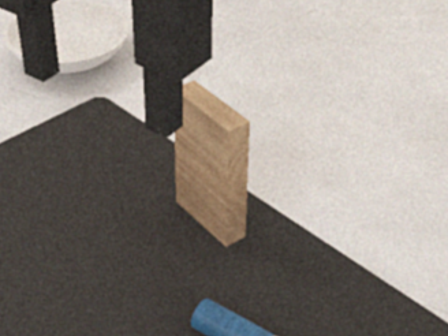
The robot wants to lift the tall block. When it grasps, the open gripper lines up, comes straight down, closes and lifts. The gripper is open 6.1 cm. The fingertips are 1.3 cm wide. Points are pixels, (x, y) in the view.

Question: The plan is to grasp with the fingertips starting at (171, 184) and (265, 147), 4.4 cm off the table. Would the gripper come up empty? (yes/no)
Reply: no
